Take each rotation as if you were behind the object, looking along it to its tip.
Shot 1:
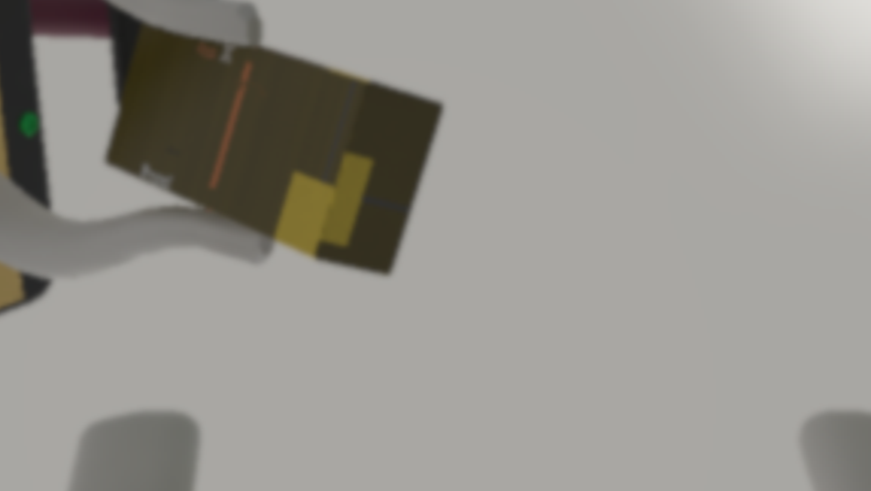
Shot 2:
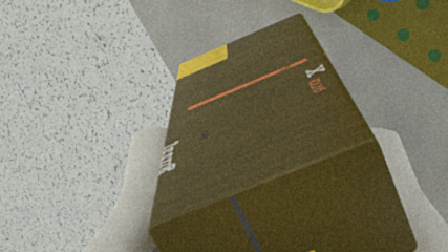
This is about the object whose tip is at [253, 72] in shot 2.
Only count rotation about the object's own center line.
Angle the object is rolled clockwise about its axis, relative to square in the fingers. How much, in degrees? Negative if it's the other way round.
-24
